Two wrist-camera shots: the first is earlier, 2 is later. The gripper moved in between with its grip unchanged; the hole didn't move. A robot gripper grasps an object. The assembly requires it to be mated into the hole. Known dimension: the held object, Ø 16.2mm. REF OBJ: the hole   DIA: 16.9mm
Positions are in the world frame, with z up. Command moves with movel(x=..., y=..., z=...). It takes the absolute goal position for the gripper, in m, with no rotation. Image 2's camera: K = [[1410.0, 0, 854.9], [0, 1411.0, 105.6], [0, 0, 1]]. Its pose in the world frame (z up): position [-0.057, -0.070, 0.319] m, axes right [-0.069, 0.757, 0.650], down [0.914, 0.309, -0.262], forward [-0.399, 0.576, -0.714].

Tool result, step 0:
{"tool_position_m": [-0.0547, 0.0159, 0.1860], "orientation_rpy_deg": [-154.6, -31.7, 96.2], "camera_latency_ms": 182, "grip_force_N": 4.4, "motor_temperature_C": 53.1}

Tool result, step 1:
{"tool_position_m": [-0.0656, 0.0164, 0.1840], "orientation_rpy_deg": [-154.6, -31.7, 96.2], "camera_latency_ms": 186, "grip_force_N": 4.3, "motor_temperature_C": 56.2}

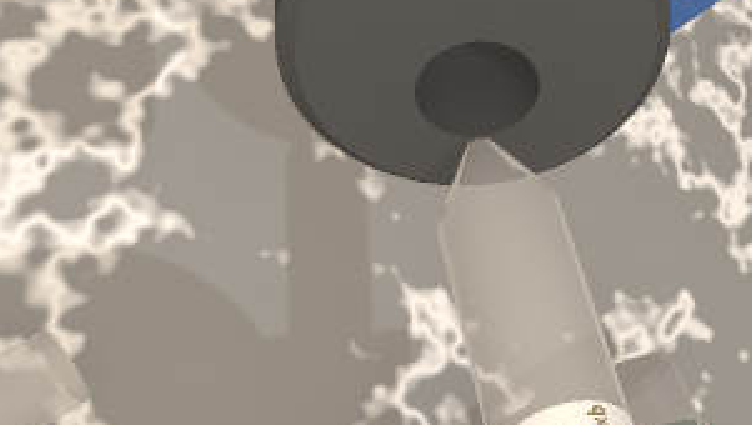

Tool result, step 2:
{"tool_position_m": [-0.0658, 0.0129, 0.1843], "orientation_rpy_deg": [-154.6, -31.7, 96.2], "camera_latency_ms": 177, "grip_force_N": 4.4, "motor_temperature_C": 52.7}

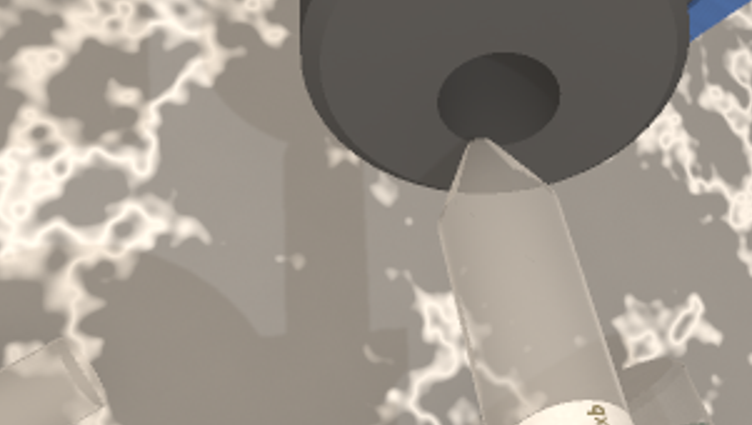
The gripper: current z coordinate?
0.1843
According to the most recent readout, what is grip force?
4.4 N
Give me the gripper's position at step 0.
[-0.0547, 0.0159, 0.1860]
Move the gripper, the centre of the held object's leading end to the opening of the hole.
movel(x=-0.0725, y=0.0130, z=0.1874)
